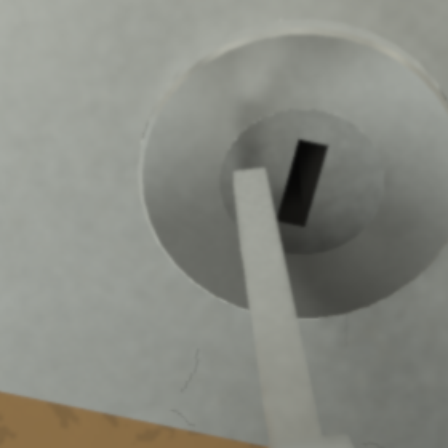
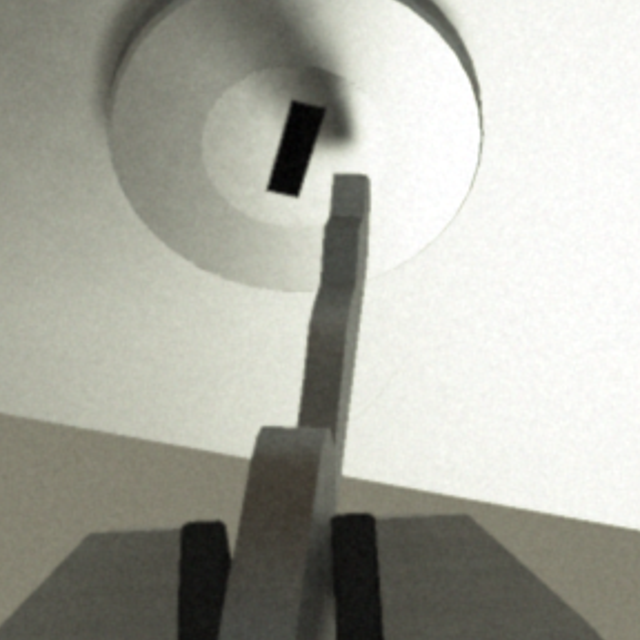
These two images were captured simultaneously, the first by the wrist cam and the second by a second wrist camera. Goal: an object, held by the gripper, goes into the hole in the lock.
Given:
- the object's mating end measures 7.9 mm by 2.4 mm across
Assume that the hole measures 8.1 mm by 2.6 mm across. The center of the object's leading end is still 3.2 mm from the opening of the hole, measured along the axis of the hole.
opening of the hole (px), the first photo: [301, 183]
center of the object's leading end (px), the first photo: [249, 191]
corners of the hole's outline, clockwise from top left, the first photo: [298, 138], [328, 144], [305, 227], [275, 221]
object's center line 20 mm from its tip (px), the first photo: [280, 371]
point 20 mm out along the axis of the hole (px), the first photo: [317, 339]
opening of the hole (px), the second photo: [295, 150]
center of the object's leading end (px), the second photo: [354, 192]
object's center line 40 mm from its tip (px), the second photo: [293, 625]
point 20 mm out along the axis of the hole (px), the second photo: [290, 341]
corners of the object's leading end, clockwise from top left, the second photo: [337, 177], [370, 178], [370, 206], [338, 205]
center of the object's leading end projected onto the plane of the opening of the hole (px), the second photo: [354, 164]
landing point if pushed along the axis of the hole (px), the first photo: [249, 171]

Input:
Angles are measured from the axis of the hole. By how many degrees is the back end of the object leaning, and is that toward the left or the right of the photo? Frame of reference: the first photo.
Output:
5°, toward the right.

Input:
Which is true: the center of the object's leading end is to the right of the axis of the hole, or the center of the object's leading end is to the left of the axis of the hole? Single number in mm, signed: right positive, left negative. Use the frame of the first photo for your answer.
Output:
-4.4

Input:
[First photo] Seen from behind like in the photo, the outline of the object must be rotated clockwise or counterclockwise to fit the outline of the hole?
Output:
clockwise

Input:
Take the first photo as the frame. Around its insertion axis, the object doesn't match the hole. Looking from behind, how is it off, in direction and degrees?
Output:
Counter-clockwise by 18°

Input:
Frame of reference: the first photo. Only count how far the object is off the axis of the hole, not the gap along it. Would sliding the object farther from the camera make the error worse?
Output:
No

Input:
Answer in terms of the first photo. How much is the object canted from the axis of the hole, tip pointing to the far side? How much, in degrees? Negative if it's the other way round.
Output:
-3
